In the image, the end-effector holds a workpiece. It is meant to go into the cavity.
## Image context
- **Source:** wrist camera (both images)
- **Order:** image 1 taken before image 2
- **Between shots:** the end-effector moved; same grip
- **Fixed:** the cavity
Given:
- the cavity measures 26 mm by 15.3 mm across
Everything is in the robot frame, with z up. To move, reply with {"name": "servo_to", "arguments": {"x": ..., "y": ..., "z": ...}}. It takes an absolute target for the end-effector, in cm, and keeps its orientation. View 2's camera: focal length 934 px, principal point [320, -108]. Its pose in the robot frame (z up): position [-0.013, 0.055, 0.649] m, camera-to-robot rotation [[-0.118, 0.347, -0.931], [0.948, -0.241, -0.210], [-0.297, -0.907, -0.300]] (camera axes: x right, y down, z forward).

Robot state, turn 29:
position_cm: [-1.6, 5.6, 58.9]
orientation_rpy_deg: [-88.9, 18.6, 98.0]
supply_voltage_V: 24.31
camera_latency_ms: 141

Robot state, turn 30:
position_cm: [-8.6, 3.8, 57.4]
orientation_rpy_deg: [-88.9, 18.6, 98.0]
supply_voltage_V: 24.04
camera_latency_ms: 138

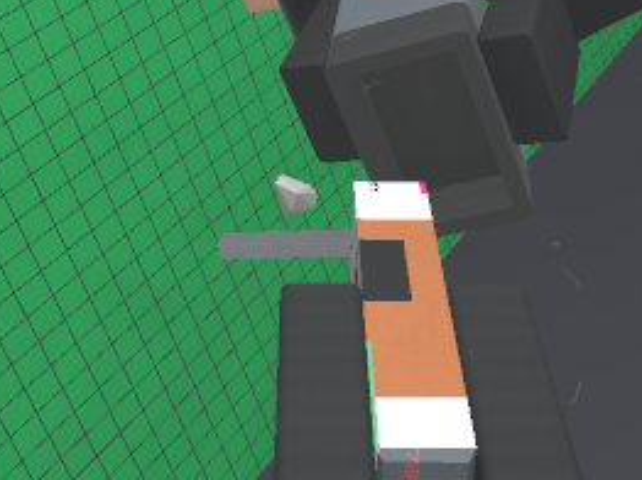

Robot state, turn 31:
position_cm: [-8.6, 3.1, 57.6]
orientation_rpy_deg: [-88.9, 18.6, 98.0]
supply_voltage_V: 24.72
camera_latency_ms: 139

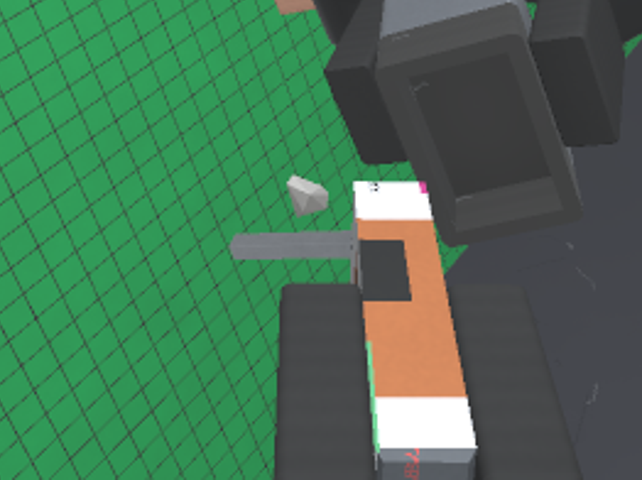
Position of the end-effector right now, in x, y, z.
[-8.6, 3.1, 57.6]
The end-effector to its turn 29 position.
{"name": "servo_to", "arguments": {"x": -1.6, "y": 5.6, "z": 58.9}}
